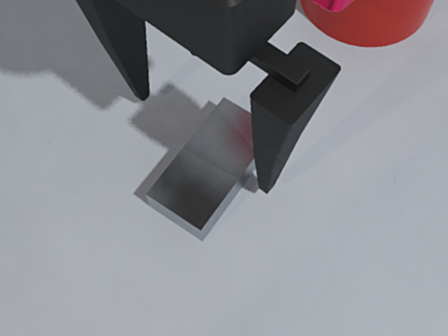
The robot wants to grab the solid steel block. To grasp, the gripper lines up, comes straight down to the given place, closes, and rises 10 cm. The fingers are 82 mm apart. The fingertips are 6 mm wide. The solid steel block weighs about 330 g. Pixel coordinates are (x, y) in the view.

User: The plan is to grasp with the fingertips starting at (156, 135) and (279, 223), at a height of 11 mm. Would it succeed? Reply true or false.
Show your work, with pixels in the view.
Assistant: Way in: clear.
The fingers overlap it by 7 mm from their tips.
Width at the pads: 34 mm
Once gripped, the pads press on it head-on.
Weight: about 330 g
Center of mass: (213, 167), 5 mm horizontally from the middle of where it's gripped
The pads can hold that.
Answer: true
